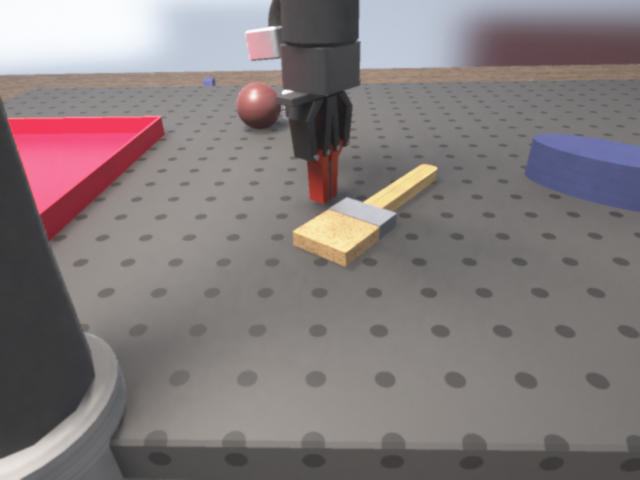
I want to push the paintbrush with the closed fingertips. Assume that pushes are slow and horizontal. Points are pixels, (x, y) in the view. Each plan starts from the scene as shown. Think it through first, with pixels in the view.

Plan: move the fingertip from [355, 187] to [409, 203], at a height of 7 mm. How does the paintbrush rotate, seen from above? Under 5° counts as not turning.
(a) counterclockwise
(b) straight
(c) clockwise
Center of mass: [370, 211]
Looking along the push, its line passes 32 mm left of the center of mass.
Pushing on the left turns it clockwise.
Answer: c

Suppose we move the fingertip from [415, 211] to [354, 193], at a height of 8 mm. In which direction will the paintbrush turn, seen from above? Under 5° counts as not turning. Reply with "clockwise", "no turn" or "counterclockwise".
Center of mass: [370, 211]
Looking along the push, its line passes 19 mm right of the center of mass.
Pushing on the right turns it counterclockwise.
Answer: counterclockwise

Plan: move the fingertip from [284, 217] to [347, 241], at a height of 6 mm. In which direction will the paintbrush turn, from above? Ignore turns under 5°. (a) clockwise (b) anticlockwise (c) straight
Center of mass: [370, 211]
Looking along the push, its line passes 52 mm right of the center of mass.
Pushing on the right turns it counterclockwise.
Answer: b

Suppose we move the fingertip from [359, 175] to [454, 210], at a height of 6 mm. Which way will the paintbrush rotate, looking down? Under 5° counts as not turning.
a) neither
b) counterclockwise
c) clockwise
Center of mass: [370, 211]
Looking along the push, its line passes 52 mm left of the center of mass.
Pushing on the left turns it clockwise.
Answer: c

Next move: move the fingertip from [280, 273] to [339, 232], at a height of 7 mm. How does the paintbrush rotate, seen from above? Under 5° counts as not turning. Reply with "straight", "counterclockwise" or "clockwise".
Center of mass: [370, 211]
The line of the push goes through the center of mass.
That leaves almost no lever to turn it.
Answer: straight

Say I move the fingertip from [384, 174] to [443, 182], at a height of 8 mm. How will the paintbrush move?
Center of mass: [370, 211]
Looking along the push, its line passes 79 mm left of the center of mass.
Pushing on the left turns it clockwise.
Answer: It slides, and turns clockwise by about 20° (seen from above).

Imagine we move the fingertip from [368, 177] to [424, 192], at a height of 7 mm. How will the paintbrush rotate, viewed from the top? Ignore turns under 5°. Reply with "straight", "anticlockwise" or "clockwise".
Center of mass: [370, 211]
Looking along the push, its line passes 60 mm left of the center of mass.
Pushing on the left turns it clockwise.
Answer: clockwise
